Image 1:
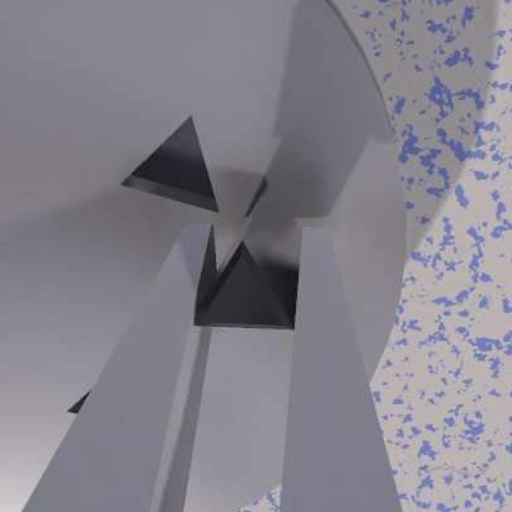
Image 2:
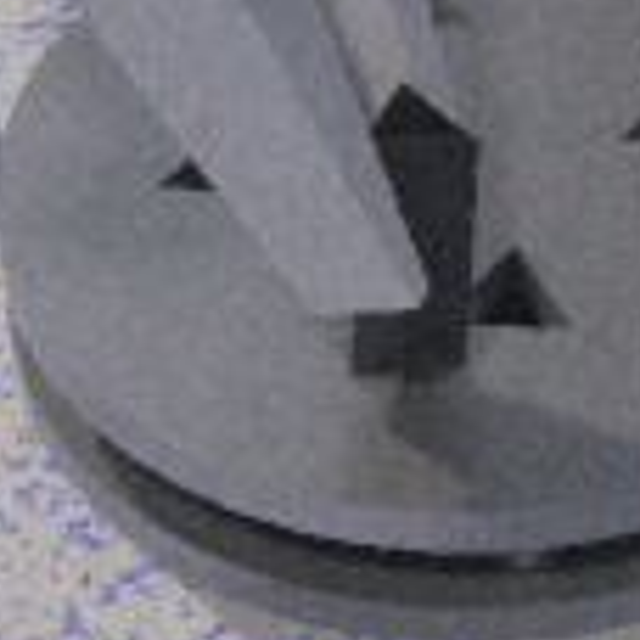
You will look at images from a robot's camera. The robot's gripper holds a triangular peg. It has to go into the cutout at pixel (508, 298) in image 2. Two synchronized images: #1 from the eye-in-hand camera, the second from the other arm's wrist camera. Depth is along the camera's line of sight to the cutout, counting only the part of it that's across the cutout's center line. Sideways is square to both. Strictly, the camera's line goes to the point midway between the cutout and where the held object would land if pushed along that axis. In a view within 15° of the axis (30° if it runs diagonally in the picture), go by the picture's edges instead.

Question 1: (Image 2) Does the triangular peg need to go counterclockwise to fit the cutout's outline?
No
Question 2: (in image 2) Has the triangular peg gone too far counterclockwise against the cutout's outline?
Yes
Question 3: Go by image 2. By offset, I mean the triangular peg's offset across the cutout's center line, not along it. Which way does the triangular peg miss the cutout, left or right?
left
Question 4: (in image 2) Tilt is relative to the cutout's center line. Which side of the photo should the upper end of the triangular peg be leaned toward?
The left.
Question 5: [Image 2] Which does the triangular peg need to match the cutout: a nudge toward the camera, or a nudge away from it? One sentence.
It needs a nudge away from the camera.
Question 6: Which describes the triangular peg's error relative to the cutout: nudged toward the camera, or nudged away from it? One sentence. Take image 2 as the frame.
It's nudged toward the camera.
